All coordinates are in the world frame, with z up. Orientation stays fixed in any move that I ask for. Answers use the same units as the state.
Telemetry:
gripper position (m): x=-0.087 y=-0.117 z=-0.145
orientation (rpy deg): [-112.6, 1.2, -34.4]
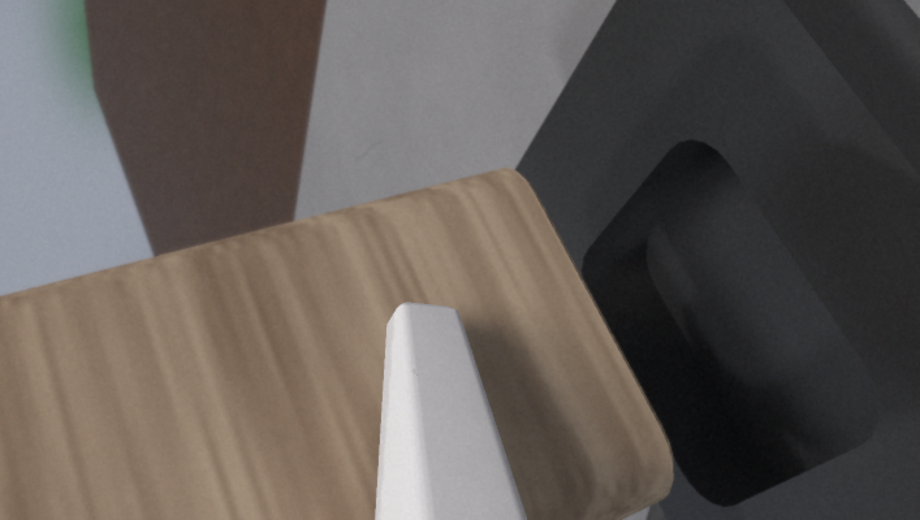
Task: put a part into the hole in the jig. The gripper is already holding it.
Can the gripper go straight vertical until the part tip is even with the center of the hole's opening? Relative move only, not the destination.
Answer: x=0.000 y=0.000 z=-0.034
